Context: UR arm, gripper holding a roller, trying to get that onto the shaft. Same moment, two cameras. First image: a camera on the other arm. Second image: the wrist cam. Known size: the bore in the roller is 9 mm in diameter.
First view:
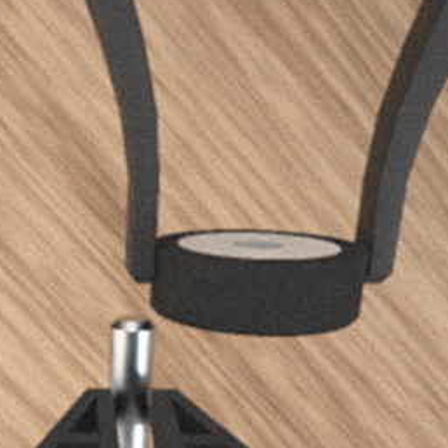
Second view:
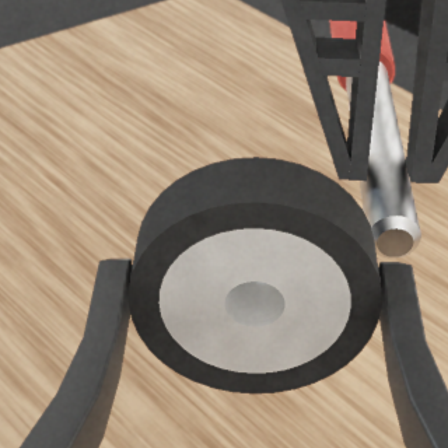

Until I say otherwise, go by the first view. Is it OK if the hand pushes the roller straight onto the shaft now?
Not yet. Shift the roller 21.5 mm to the left and 5.8 mm toward the viewer. Then guide it straight on.
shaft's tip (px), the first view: (133, 318)
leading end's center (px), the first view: (251, 310)
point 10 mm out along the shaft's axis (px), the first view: (135, 264)
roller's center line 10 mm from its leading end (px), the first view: (256, 256)
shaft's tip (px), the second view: (395, 242)
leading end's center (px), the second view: (255, 252)
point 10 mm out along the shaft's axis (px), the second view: (402, 284)
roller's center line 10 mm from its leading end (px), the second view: (254, 294)
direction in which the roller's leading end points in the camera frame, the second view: [0.02, -0.53, 0.85]
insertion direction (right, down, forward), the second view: [0.02, -0.53, 0.85]
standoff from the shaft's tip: 1.1 mm
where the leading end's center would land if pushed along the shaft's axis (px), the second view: (255, 248)
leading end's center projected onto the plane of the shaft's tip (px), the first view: (250, 316)
